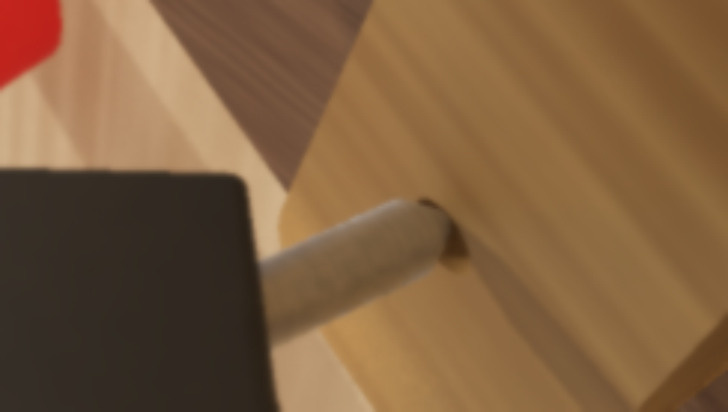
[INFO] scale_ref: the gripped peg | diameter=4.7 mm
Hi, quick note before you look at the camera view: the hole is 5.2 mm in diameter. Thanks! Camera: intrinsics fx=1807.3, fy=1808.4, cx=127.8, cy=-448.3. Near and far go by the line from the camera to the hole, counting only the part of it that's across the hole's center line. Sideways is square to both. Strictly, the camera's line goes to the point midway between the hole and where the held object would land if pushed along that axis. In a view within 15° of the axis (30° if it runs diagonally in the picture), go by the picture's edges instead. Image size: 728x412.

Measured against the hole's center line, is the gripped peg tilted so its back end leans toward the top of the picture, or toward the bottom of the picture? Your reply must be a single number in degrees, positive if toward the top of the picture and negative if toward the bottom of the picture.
6.2
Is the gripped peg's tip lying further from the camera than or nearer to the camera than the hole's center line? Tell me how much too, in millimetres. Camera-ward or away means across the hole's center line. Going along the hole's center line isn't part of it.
Nearer, 1.8 mm
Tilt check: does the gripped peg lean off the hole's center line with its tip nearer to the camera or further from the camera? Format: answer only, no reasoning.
Further
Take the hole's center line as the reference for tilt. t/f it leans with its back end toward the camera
true
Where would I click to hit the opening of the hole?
[441, 236]
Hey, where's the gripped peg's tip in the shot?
[442, 222]
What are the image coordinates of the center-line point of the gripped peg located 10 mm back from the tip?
[323, 278]
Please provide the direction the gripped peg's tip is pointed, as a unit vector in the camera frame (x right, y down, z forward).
[0.81, -0.12, 0.58]
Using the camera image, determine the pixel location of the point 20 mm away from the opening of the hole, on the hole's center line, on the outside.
[186, 408]
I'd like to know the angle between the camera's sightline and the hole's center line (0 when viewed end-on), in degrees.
63.6 degrees
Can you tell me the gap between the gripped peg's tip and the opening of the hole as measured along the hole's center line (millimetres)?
0.3 mm
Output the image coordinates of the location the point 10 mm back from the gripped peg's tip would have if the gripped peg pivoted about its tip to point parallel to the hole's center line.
[318, 305]
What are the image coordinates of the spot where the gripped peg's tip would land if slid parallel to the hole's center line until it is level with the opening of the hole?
[446, 219]
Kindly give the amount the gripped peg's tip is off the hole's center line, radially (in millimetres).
1.9 mm
